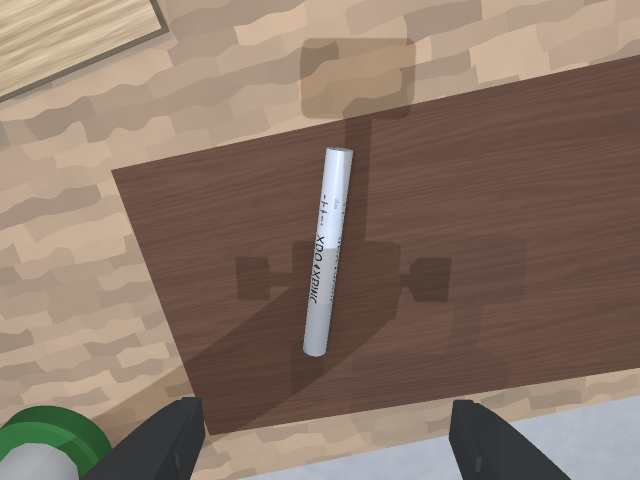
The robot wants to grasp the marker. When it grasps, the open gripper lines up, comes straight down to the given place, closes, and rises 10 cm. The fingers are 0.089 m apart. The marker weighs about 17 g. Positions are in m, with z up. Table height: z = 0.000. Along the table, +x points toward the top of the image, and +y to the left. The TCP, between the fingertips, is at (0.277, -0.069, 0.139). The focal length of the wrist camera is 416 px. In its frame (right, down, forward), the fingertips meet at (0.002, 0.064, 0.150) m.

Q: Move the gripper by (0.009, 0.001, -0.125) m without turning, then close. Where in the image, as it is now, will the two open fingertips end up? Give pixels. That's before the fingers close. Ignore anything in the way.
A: (255, 264) and (395, 264)

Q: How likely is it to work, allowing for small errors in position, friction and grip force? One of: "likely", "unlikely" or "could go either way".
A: unlikely
